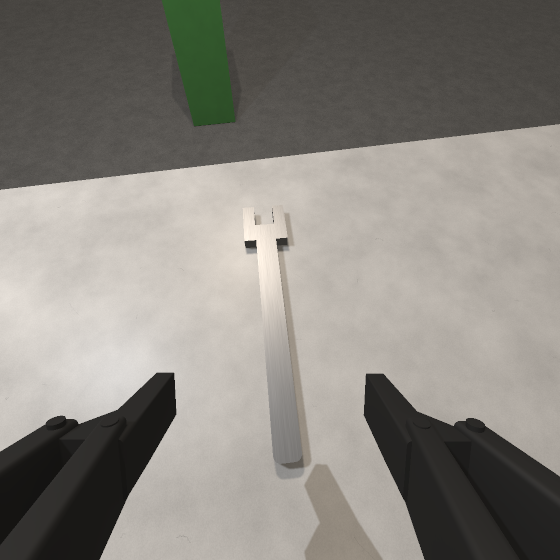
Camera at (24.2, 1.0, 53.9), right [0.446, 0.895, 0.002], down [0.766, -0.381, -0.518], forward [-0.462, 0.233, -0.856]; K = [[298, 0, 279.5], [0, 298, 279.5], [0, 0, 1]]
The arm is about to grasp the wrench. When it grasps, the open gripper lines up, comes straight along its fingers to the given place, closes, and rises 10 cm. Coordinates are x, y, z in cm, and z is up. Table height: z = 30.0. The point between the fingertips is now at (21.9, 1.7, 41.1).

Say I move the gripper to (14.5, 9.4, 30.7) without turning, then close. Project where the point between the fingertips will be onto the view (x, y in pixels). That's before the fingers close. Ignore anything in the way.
(315, 295)

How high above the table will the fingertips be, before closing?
0.7 cm

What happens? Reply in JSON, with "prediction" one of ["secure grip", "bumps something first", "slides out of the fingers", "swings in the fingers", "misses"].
{"prediction": "bumps something first"}

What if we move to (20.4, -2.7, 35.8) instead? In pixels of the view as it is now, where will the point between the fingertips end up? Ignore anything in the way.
(187, 424)

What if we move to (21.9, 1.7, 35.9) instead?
(272, 412)

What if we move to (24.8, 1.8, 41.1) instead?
(306, 468)

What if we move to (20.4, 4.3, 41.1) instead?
(307, 334)
